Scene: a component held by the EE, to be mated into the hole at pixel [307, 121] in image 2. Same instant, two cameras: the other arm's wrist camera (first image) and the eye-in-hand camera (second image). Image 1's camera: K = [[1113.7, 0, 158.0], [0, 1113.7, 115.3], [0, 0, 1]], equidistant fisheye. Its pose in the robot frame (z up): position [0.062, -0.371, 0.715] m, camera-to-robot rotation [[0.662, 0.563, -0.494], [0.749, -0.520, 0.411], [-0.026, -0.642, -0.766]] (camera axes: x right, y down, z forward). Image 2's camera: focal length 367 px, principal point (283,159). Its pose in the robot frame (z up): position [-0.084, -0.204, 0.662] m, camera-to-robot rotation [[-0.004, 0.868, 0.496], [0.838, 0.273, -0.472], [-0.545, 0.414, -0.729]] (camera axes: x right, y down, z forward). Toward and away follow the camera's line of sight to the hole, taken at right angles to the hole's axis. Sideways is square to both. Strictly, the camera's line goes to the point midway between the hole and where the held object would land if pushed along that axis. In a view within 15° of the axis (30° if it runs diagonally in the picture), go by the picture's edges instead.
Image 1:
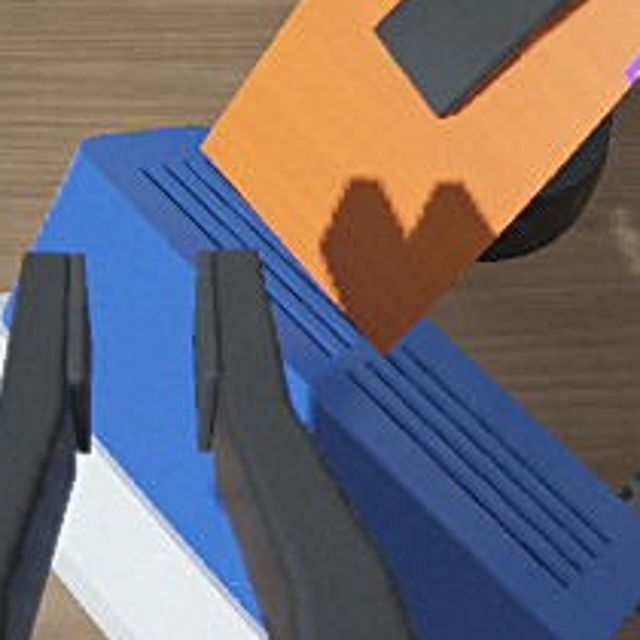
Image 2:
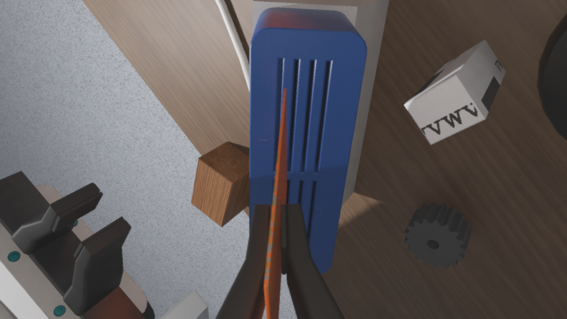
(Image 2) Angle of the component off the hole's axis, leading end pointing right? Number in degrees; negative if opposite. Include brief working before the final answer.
Leading end at (285,143)
50 mm back along its center line: (278,233)
If it were straight, that would be at (285,218)
The difference has a component of 8.6 px left
At about 3.04 px/mm, that's 8.6 / 3.04 = 2.8 mm
Its back end leans asin(2.8 / 50) = 3° that way, so its leading end points right
=> 3
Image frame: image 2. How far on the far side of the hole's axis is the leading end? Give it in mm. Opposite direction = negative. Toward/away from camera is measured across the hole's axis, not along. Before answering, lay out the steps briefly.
Image 2: leading end at (285,143), hole at (307,121)
Image 1: leading end at (289,248), hole at (274,246)
Let g be the gap along the axis, d the offset away from image 2's camera, and s the offset to the right in image 2
s ≈ -10.0 mm
In image 2 it looks 8.2 mm out along the axis: 0.43 g + 0.9 d + 0.06 s = 8.2
In image 1 it looks 1.1 mm out along the axis: 0.88 g - 0.15 d + 0.46 s = 1.1
Solving: g = 7.5 mm, d = 6.2 mm
=> 6.2
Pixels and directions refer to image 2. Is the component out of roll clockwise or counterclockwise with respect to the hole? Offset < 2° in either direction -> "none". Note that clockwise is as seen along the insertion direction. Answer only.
Counterclockwise
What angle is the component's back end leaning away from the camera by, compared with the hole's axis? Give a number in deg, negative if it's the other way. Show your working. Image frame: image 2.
Leading end at (285,143)
50 mm back along its center line: (278,233)
If it were straight, that would be at (285,218)
The difference has a component of 15.8 px away from the camera
At about 2.32 px/mm, that's 15.8 / 2.32 = 6.8 mm
Its back end leans asin(6.8 / 50) = 8° that way, so its leading end points towards the camera
=> 8
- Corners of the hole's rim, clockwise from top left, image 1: (188,165), (192,164), (368,333), (364,335)
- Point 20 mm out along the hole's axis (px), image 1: (321,167)
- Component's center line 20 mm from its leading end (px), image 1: (348,175)
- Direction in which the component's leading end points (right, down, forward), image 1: [-0.46, 0.71, 0.53]
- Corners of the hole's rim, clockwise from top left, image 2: (310,63), (314,63), (304,171), (301,171)
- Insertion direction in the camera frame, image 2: [0.00, -0.52, 0.85]
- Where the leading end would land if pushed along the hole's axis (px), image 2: (285,135)
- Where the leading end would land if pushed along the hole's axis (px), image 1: (271,278)
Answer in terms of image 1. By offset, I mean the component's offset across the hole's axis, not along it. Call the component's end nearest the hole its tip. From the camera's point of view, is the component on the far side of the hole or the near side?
The near side
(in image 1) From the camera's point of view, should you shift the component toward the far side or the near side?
The far side
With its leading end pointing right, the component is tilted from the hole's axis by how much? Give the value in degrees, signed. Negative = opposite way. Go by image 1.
-6
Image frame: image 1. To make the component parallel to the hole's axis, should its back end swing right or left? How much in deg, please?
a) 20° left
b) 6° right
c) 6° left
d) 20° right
c
